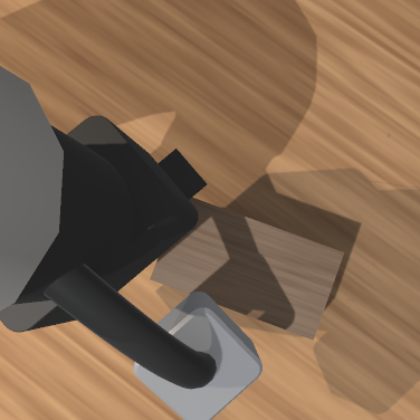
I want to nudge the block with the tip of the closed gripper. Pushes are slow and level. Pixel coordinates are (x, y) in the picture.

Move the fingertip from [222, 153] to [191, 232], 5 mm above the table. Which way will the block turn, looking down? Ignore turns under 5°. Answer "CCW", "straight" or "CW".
CCW
